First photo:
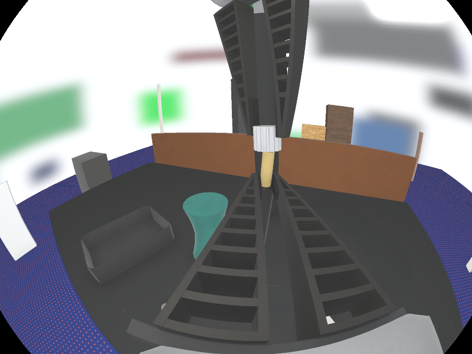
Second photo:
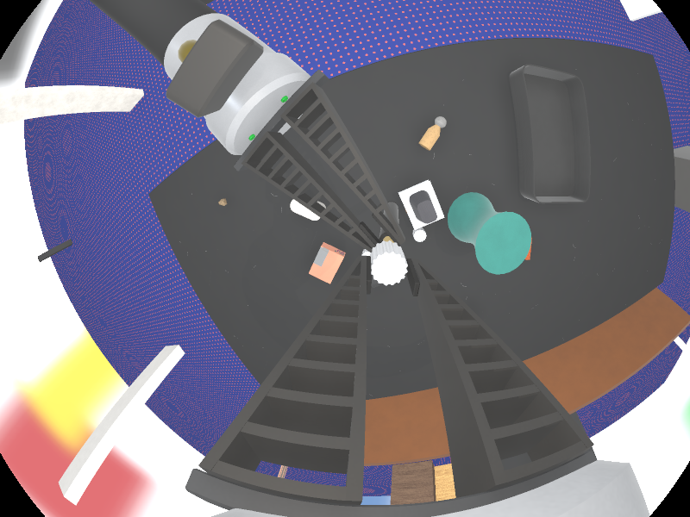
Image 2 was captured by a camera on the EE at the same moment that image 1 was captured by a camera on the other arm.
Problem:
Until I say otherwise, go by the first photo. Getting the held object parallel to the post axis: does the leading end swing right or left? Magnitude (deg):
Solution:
6° left

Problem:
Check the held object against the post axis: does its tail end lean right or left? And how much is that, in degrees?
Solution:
6° left

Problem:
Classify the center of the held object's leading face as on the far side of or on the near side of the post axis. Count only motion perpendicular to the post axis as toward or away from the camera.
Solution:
Near side

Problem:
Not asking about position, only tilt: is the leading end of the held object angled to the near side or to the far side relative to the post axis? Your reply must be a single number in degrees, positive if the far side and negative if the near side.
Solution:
-3

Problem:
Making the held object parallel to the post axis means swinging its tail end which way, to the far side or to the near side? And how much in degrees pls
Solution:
3° to the near side

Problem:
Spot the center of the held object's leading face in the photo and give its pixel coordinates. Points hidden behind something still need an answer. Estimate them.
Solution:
(267, 149)

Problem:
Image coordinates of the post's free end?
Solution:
(268, 150)

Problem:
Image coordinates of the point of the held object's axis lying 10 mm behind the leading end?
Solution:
(267, 135)

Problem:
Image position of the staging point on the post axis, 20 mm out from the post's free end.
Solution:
(270, 124)

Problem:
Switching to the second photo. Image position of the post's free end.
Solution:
(387, 258)

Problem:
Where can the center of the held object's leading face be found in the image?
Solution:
(386, 256)

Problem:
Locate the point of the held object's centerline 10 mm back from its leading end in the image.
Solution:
(388, 263)

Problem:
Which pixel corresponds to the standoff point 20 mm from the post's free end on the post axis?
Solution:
(386, 274)

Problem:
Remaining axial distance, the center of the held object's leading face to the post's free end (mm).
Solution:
1.7 mm

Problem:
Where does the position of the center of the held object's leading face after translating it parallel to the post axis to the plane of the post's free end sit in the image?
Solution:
(387, 255)

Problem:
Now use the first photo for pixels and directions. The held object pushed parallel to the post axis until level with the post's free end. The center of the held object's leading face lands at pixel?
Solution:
(267, 151)
